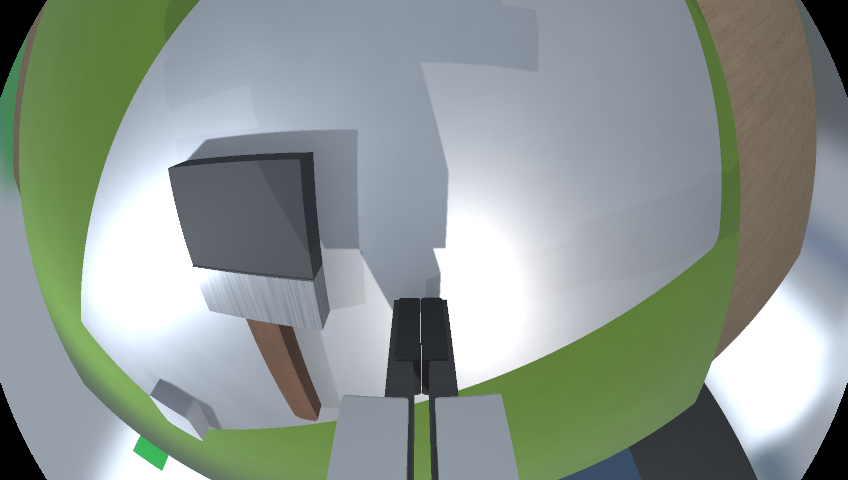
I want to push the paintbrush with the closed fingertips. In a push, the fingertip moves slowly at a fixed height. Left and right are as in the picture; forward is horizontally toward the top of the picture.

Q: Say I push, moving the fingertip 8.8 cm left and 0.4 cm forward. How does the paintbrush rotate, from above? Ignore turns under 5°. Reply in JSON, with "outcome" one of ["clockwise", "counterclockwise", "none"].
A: {"outcome": "none"}
